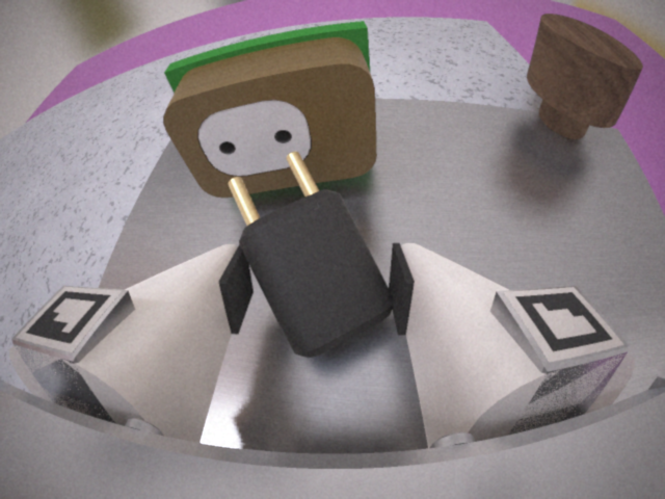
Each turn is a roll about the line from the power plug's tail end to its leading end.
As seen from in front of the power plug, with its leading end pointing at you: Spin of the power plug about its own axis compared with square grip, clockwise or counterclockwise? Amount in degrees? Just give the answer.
Counterclockwise, 11 degrees

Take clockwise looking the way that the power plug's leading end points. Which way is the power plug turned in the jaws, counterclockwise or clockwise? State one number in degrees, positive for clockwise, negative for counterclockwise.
11
